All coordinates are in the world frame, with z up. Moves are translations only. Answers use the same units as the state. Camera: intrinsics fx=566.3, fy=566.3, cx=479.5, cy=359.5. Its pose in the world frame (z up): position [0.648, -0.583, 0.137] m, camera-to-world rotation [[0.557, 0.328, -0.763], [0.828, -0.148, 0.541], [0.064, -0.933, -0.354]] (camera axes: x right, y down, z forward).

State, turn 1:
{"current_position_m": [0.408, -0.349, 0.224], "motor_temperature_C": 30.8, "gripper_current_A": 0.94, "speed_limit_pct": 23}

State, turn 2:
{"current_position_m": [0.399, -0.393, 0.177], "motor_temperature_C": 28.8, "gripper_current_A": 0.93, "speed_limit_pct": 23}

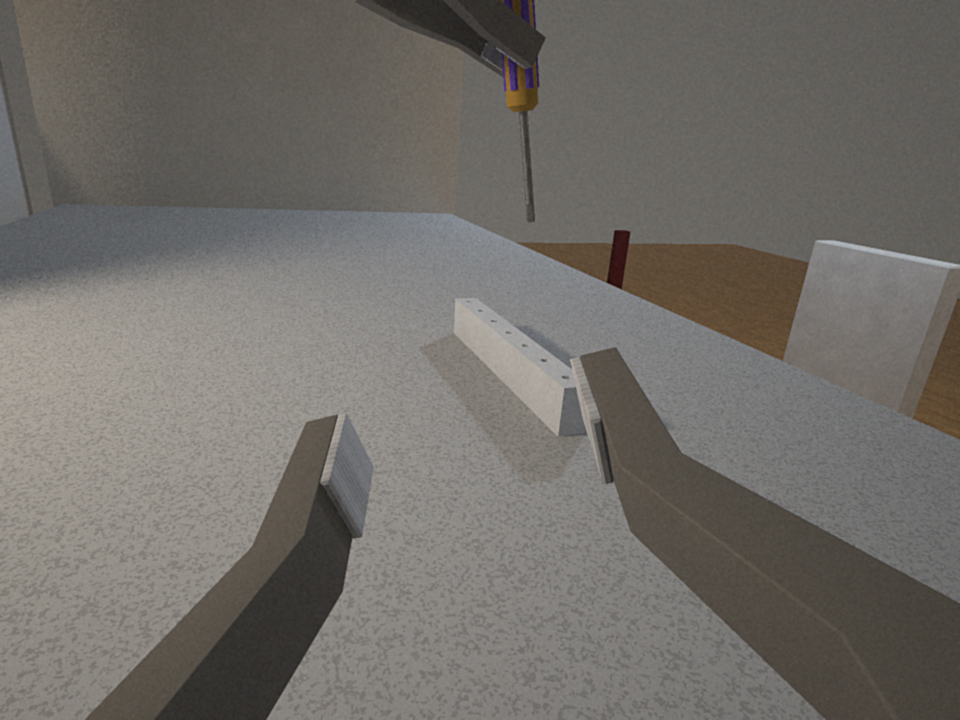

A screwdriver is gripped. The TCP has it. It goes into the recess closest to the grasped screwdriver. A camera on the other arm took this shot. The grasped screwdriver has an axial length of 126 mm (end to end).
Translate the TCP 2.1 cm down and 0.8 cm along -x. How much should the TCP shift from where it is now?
[-0.008, 0.000, -0.021]
